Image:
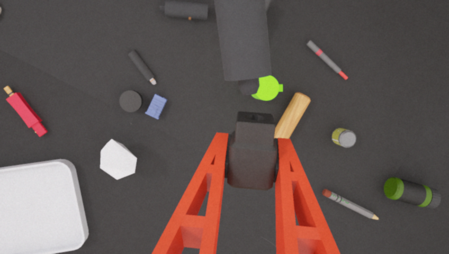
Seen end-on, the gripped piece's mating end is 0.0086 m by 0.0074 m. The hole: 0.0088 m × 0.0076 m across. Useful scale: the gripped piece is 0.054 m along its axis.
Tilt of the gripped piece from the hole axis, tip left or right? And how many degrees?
right, 11 degrees

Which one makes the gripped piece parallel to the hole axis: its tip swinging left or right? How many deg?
left, 11 degrees

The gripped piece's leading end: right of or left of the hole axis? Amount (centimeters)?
left, 0.27 cm

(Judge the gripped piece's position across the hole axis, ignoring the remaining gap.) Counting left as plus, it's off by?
2.7 mm

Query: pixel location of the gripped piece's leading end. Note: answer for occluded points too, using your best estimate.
(249, 93)

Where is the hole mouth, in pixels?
(255, 117)

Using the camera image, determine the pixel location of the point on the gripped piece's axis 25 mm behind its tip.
(241, 19)

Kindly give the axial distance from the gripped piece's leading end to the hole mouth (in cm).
0.78 cm

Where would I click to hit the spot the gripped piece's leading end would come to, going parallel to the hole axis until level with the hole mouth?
(248, 114)

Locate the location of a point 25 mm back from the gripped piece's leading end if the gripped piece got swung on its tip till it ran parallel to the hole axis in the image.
(256, 18)

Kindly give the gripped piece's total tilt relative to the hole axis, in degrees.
11 degrees
